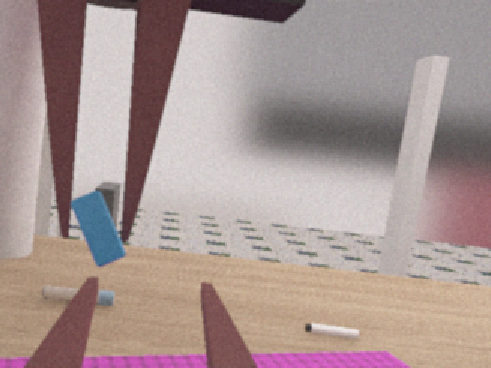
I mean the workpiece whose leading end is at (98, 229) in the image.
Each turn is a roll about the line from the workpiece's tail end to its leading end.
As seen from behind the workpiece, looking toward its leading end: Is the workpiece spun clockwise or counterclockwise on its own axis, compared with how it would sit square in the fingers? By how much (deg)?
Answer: 27° clockwise

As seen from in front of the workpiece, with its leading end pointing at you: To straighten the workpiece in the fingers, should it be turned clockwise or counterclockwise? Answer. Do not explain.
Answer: clockwise

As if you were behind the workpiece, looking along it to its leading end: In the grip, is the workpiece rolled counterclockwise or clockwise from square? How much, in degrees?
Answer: 27° clockwise

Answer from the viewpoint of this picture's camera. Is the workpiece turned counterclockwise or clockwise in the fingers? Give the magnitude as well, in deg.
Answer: 27° counterclockwise
